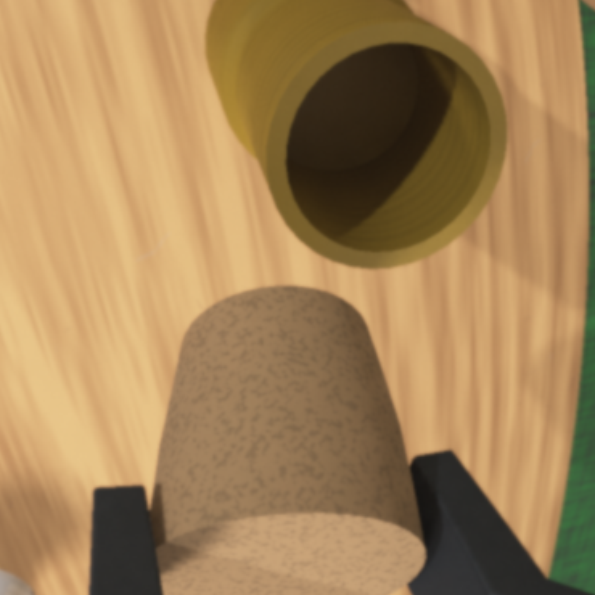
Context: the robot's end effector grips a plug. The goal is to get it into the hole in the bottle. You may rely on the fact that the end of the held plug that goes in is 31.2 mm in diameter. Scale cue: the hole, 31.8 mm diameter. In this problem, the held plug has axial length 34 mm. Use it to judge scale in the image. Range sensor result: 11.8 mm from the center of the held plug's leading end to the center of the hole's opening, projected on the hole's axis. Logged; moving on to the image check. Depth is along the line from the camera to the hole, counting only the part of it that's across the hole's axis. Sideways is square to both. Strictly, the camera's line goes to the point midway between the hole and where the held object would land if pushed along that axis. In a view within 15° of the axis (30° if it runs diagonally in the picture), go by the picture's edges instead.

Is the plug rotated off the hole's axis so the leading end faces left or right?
Right
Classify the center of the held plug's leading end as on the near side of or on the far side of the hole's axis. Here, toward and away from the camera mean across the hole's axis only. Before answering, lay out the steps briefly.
Leading end at [275, 350], hole at [392, 152]
Gap along the axis ≈ 11.8 mm
Pushed straight in, it lands at [265, 307]
Its miss has a component of 80.4 px to the far side
Scale that way ≈ 5.91 px/mm
Offset = 80.4 / 5.91 = 13.6 mm
Answer: Far side
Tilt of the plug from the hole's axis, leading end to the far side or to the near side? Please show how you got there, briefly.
Leading end at [275, 350]
30 mm back along its center line: [282, 546]
If it were straight, that would be at [309, 502]
The difference has a component of 41.0 px to the far side
At about 5.82 px/mm, that's 41.0 / 5.82 = 7.0 mm
Its rear end leans asin(7.0 / 30) = 13° that way, so its leading end points to the near side
Answer: Near side
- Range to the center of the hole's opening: 11.6 cm
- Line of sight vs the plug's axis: 52°
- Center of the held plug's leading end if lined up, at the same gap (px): [417, 183]
